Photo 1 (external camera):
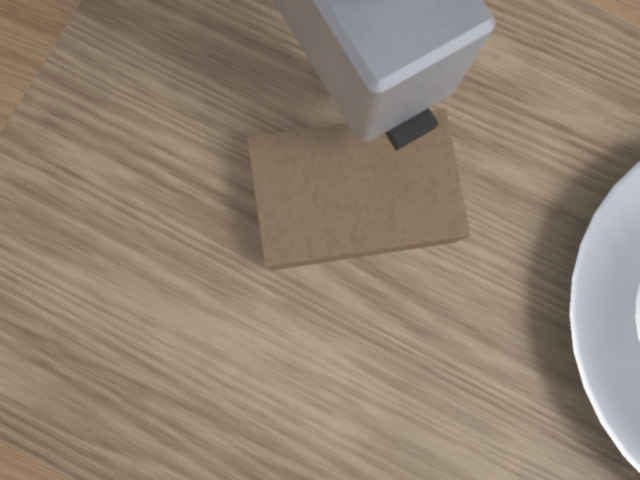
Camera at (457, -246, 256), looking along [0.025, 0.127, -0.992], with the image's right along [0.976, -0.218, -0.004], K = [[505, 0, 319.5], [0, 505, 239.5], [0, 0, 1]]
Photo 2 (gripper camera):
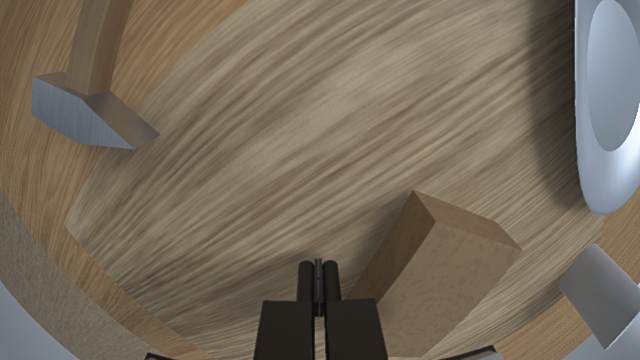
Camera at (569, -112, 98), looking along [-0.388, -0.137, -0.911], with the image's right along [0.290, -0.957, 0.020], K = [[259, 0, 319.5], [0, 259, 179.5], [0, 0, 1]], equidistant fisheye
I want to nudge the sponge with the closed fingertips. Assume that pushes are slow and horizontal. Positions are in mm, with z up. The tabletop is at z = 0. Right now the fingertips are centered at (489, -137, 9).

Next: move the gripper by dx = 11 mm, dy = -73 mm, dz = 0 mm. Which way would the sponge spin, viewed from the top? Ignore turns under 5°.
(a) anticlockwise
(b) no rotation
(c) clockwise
c
